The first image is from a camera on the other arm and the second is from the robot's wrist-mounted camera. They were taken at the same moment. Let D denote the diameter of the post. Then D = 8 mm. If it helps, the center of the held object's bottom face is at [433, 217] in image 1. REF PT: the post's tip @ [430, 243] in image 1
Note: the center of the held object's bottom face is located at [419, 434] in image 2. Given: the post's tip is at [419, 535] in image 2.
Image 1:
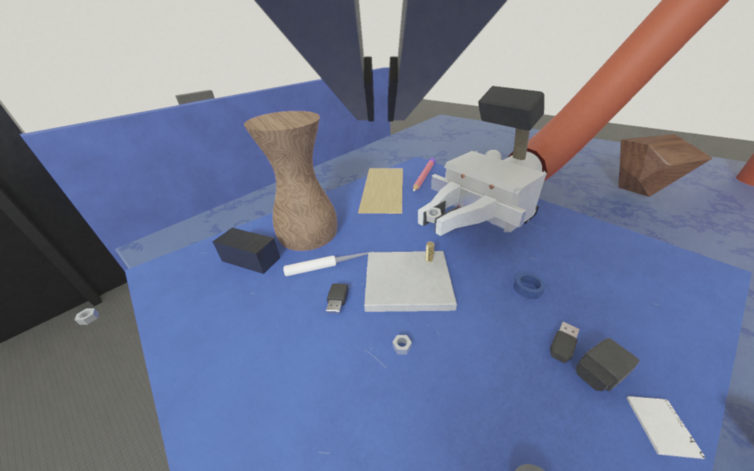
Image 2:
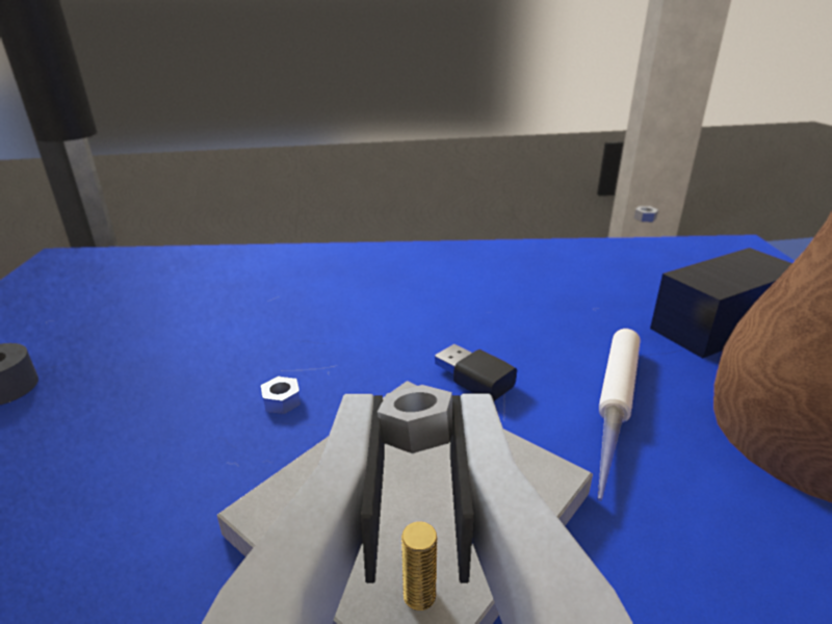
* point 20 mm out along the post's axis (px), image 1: [431, 227]
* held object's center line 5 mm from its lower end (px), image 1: [433, 213]
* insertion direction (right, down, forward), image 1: [0.03, 0.80, 0.60]
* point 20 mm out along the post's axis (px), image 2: [419, 467]
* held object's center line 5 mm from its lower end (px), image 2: [416, 410]
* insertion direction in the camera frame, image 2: [0.01, 0.87, 0.49]
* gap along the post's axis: 29.9 mm
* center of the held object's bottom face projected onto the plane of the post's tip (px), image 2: [419, 539]
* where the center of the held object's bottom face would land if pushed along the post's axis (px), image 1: [431, 243]
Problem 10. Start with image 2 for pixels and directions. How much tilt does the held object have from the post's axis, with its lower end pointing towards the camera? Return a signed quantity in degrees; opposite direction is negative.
12
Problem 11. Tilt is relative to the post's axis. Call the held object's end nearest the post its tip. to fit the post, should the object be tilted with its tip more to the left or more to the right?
left
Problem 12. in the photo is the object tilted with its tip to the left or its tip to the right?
right
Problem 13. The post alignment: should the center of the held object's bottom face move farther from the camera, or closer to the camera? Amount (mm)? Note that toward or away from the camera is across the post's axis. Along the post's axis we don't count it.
farther, 1.2 mm
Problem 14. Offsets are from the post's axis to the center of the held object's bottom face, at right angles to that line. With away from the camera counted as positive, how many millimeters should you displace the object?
1.2 mm
